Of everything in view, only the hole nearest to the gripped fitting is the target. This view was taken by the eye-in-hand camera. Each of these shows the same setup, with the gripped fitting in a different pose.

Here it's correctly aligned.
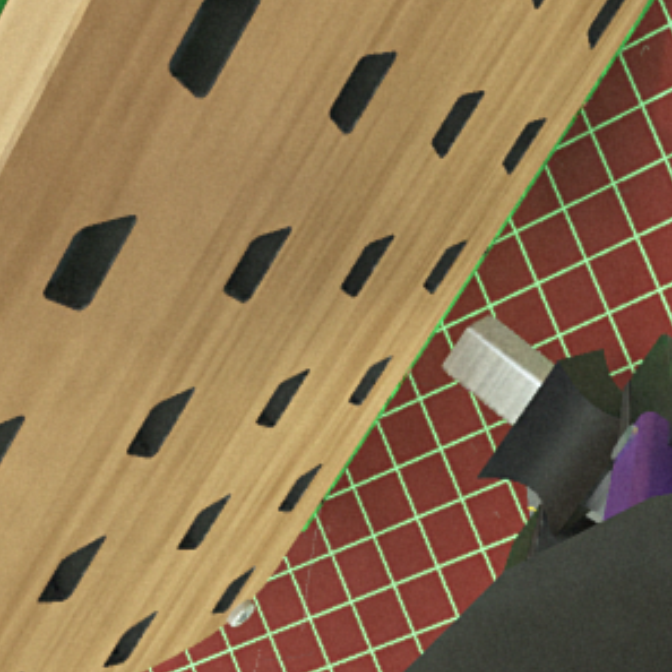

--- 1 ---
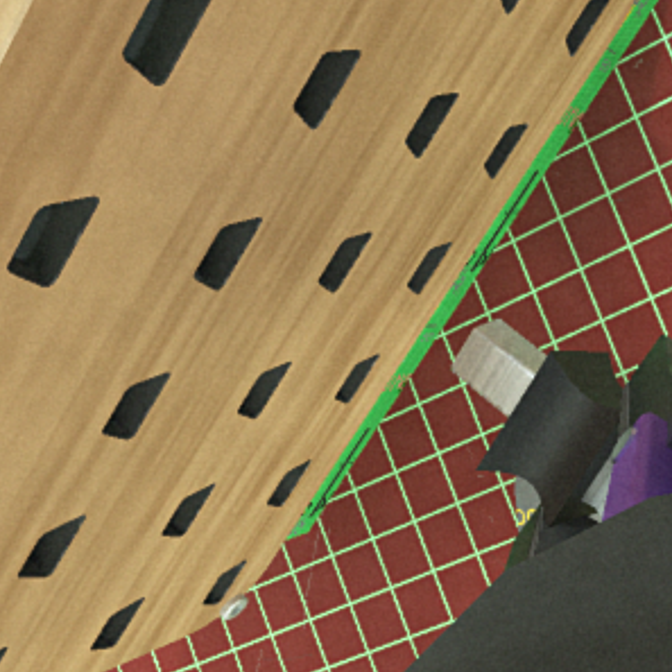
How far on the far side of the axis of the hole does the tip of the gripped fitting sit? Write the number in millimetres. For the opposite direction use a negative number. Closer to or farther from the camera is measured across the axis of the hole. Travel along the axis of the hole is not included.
1.9

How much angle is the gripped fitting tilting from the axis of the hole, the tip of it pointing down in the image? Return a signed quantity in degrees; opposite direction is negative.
1

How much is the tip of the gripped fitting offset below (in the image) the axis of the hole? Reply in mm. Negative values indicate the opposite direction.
-2.9

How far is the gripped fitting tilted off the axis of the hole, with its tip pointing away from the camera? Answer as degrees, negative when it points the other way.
6
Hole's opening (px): [342, 261]

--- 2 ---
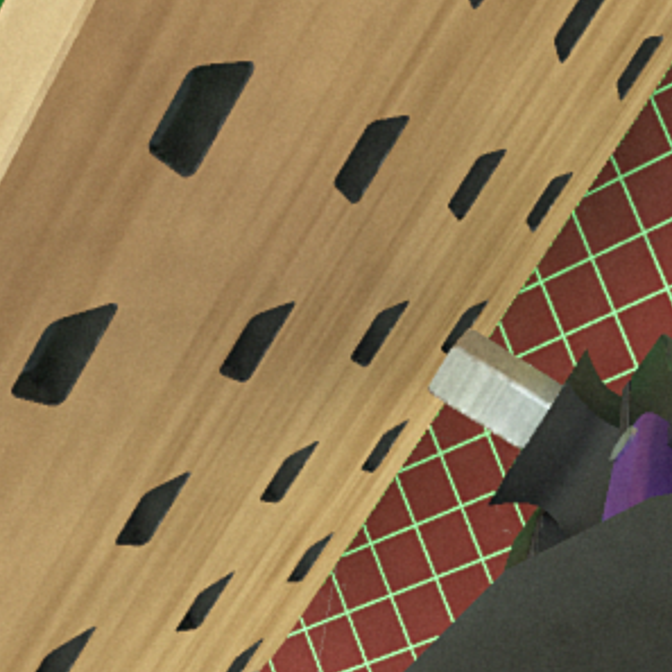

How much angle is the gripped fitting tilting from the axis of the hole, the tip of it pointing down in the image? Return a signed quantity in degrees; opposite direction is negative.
8

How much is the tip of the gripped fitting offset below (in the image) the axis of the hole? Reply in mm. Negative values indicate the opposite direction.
-3.3

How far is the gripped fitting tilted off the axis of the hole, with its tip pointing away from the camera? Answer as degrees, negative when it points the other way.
-14
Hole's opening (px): [376, 334]
